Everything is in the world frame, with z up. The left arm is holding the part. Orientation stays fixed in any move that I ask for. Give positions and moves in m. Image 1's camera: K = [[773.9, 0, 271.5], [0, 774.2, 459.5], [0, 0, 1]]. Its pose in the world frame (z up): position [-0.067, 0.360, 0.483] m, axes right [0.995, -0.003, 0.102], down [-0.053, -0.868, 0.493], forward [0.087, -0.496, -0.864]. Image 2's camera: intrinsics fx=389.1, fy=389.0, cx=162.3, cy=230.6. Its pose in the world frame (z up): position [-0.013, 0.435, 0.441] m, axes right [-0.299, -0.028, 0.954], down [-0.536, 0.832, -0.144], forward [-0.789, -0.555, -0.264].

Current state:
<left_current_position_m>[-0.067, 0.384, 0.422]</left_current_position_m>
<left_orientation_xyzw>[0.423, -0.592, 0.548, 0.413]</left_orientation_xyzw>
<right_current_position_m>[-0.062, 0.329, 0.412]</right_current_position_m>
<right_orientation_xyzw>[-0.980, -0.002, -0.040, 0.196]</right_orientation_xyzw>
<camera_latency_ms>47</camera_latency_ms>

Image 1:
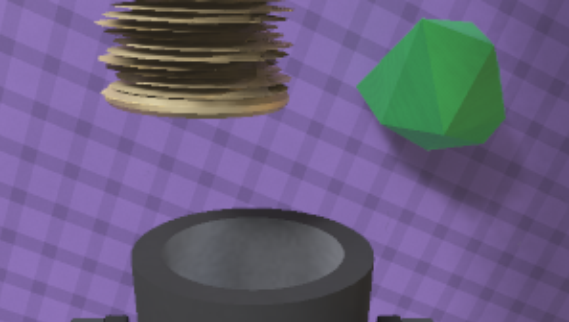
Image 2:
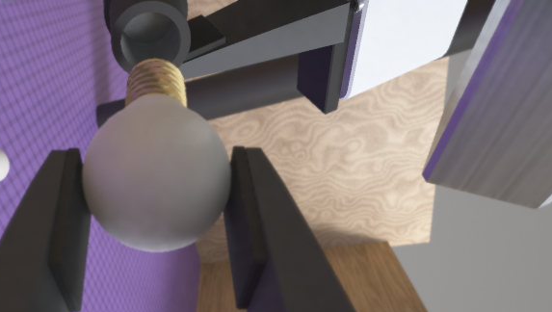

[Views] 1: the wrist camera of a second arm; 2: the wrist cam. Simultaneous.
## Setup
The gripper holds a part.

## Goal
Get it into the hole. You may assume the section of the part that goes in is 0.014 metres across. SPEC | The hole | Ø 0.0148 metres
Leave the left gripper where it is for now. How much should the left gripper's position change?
[0.000, 0.000, 0.000]
